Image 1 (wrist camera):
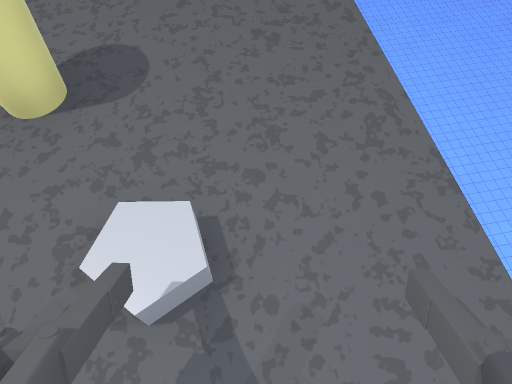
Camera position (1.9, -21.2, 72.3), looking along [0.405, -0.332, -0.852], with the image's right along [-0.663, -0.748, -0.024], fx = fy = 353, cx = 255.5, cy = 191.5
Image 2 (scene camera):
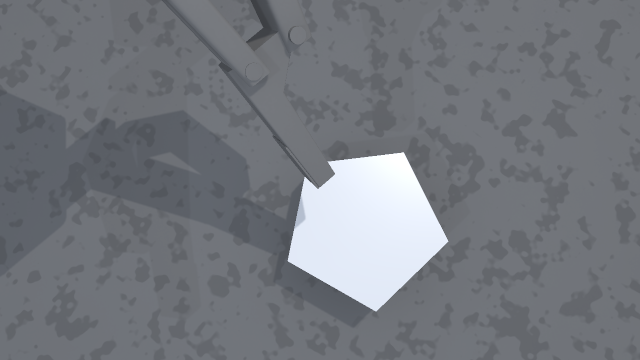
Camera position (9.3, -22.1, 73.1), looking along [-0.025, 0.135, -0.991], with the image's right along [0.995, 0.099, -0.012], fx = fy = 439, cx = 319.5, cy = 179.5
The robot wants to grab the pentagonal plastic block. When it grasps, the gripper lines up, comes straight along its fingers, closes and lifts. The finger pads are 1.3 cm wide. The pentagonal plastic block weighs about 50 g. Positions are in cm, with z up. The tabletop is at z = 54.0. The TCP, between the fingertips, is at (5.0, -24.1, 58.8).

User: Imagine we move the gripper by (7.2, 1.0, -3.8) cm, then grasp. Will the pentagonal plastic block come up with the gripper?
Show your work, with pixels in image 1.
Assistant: Open fingertips: (71, 216) and (263, 219)
Their height above the table: 1.0 cm
Way in: clear.
The fingers overlap it by 2.6 cm from their tips.
Width at the pads: 5.4 cm
Once gripped, the pads press on it about 30° from head-on.
Weight: about 50 g
Center of mass: (152, 255)
The pads can hold that.
Answer: Yes
